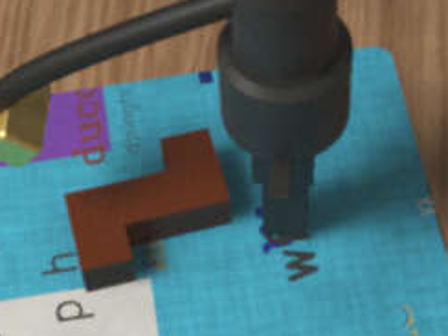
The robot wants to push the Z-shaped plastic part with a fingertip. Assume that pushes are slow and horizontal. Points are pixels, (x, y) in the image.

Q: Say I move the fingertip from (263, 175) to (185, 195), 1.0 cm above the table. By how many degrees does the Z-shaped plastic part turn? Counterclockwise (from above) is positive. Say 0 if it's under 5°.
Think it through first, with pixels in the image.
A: In the image, it goes mostly left.
The center of mass is at (148, 208).
The push's line passes through the center of mass.
Pushing left, through the center of mass, slides it with almost no turn.
Answer: 0
